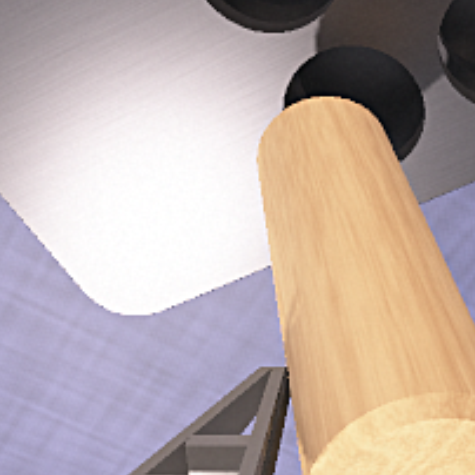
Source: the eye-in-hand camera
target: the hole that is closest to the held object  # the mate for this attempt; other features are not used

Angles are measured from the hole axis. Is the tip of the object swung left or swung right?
It's swung left.
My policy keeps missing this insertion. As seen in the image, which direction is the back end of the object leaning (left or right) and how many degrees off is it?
Right, 13 degrees
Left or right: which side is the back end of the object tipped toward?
Right
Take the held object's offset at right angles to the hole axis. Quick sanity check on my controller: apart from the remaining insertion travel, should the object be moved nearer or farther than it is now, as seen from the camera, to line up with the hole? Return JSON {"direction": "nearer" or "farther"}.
{"direction": "nearer"}
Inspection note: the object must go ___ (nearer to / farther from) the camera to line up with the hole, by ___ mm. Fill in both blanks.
Nearer to, 1.4 mm
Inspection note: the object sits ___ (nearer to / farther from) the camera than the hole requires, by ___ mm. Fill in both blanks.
Farther from, 1.4 mm
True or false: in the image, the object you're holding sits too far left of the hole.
True
